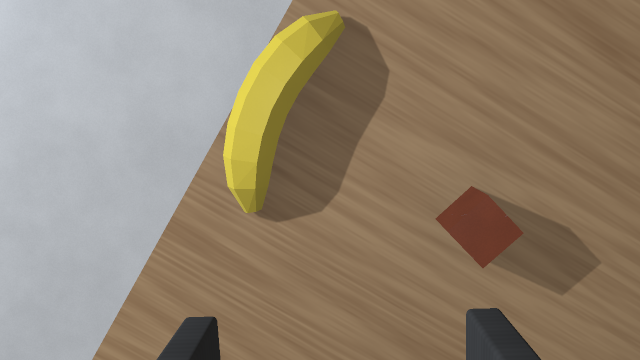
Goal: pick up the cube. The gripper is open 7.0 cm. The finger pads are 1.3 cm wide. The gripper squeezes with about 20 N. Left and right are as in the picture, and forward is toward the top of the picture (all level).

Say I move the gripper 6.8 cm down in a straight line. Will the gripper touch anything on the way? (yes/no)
no
